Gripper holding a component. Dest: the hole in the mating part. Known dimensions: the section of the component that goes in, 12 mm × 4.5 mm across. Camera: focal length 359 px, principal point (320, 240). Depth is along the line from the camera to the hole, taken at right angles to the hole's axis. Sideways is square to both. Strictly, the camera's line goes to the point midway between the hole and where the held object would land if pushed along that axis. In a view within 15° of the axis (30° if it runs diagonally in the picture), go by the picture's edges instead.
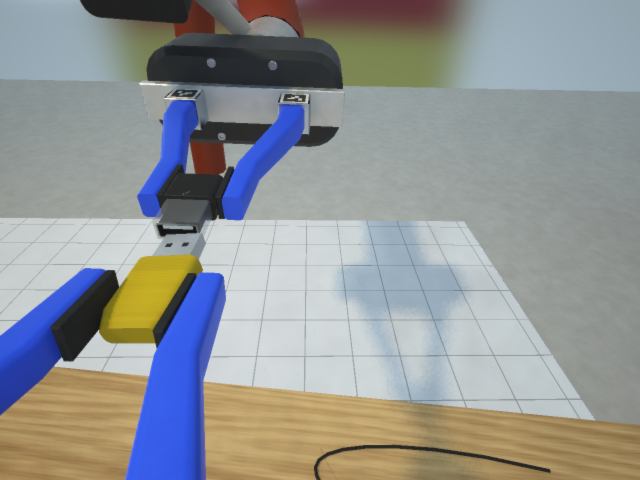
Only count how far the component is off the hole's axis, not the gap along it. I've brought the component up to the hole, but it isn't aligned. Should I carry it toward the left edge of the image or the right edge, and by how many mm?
The left edge, 3.4 mm
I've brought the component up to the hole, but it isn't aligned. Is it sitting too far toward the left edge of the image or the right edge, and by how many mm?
The right edge, 3.4 mm
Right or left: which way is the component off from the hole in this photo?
It's off to the right.
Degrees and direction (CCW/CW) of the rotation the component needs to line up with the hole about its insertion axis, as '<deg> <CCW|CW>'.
8 CW
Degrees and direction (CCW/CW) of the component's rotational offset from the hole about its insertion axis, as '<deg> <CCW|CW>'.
8 CCW
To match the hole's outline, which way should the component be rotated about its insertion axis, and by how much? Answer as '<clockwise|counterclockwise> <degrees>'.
clockwise 8
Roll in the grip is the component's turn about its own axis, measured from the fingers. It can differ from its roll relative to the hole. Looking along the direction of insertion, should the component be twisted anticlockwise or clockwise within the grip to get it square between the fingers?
clockwise
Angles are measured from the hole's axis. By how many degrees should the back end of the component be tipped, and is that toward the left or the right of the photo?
3°, toward the right.
